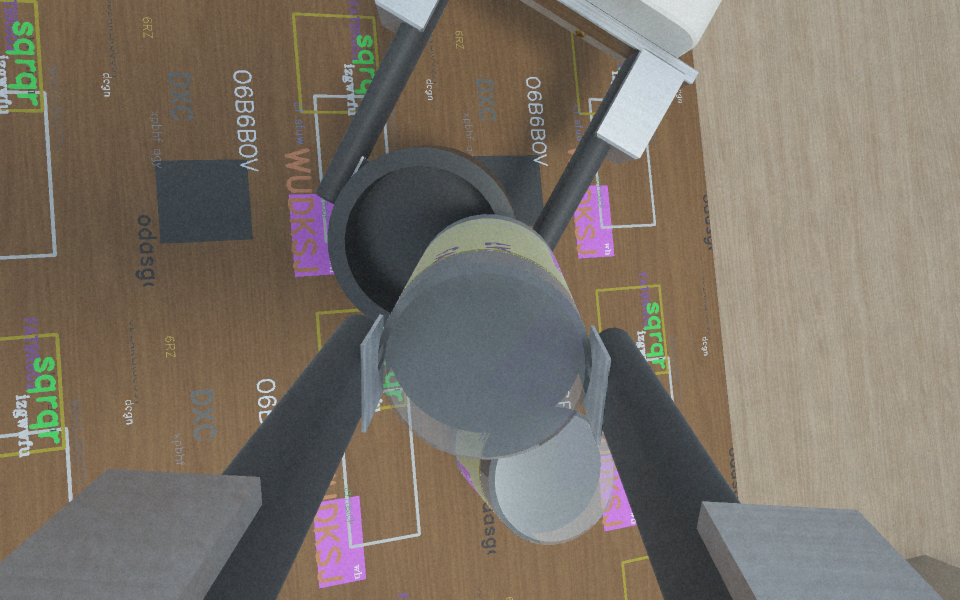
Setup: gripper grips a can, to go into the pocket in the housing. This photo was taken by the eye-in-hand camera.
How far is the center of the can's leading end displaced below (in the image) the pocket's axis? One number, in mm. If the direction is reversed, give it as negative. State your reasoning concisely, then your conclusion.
Leading end at (488, 284), pocket at (423, 246)
Gap along the axis ≈ 2.5 mm
Pushed straight in, it lands at (488, 282)
Its miss has a component of 35.3 px toward the bottom of the picture
Scale that way ≈ 2.52 px/mm
Offset = 35.3 / 2.52 = 14.0 mm
So: 14.0
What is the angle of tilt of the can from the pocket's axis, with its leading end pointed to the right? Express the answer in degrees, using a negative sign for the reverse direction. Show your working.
Leading end at (488, 284)
50 mm back along its center line: (486, 330)
If it were straight, that would be at (486, 328)
The difference has a component of 0.5 px to the left
At about 3.33 px/mm, that's 0.5 / 3.33 = 0.2 mm
Its tail end leans asin(0.2 / 50) = 0° that way
So: 0
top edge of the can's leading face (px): (488, 218)
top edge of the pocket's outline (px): (420, 166)
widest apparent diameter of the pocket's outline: 159 px
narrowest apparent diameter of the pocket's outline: 152 px
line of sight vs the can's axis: 16 degrees
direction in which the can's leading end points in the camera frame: [0.03, -0.30, 0.95]
